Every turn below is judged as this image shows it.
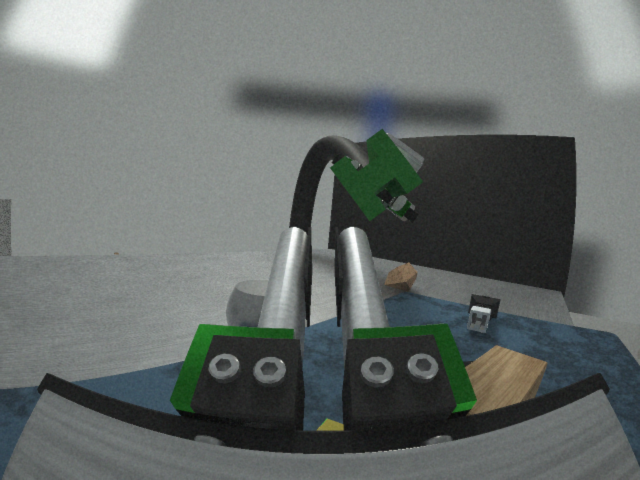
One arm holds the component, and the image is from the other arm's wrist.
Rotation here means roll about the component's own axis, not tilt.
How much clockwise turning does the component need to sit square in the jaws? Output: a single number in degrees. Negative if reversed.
-17

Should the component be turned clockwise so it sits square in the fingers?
No

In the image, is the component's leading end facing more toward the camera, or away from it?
Toward
